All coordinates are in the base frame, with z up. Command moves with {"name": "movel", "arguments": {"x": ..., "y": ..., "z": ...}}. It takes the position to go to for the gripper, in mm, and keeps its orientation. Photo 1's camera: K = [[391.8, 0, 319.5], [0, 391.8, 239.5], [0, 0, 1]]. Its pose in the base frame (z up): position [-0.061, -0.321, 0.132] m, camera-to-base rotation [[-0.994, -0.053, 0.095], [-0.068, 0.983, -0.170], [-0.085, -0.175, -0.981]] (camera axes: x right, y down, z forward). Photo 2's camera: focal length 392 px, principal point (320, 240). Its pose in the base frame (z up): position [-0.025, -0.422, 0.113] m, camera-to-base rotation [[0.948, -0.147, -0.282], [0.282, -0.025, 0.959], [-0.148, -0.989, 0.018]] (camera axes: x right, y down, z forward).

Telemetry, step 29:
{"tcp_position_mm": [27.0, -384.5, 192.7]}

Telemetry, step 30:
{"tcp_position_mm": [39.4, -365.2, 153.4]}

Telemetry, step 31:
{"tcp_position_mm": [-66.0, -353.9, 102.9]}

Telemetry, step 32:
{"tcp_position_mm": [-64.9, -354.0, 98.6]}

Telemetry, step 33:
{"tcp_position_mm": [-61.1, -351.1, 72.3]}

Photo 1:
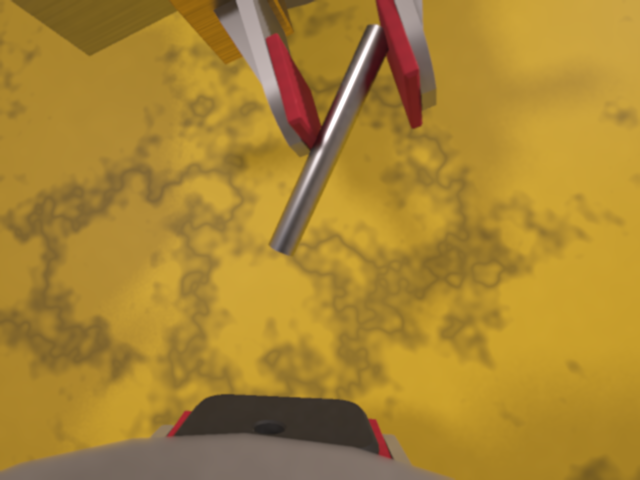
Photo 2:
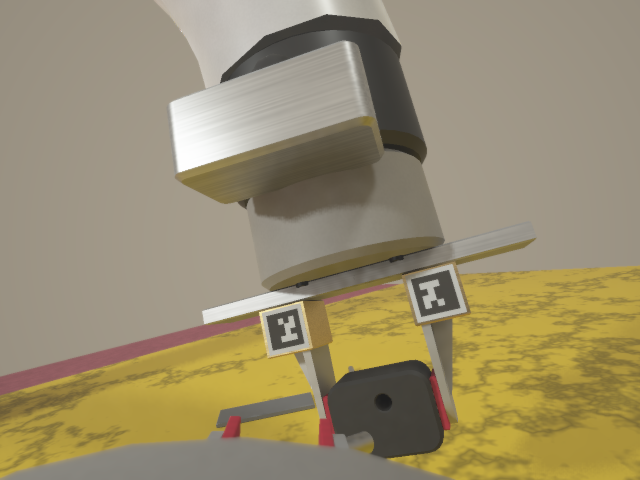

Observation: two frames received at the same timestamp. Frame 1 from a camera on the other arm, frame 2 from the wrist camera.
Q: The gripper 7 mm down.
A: {"name": "movel", "arguments": {"x": -61.1, "y": -351.1, "z": 65.3}}
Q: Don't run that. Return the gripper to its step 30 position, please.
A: {"name": "movel", "arguments": {"x": 39.4, "y": -365.2, "z": 153.4}}
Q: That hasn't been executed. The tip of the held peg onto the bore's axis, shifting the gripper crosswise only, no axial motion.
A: {"name": "movel", "arguments": {"x": -61.0, "y": -351.1, "z": 72.3}}
